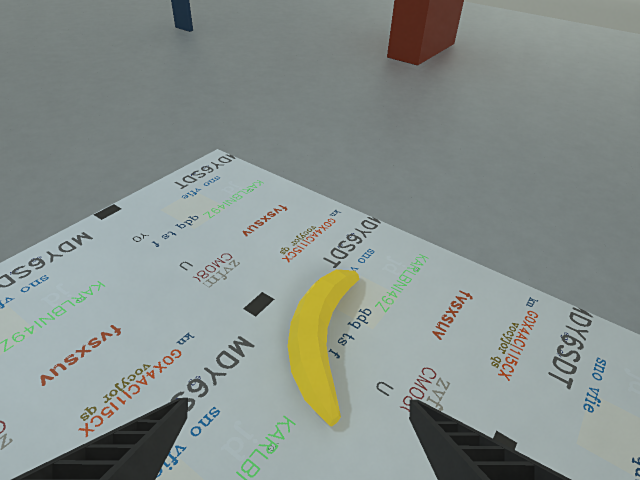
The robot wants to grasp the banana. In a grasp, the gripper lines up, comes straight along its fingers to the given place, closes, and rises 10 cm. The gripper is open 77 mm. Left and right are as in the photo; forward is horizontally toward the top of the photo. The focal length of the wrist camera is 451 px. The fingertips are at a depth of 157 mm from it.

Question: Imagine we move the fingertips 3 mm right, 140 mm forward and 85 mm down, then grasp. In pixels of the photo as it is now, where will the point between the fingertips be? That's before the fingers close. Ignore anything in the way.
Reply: (308, 286)

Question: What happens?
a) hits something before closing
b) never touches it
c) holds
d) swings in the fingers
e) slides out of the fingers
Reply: b

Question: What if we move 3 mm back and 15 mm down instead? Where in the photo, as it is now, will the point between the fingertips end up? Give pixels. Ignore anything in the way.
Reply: (298, 438)

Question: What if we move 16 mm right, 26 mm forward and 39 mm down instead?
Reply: (336, 401)

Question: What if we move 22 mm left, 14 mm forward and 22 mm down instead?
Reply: (245, 403)

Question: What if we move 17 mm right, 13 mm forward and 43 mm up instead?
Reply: (356, 297)
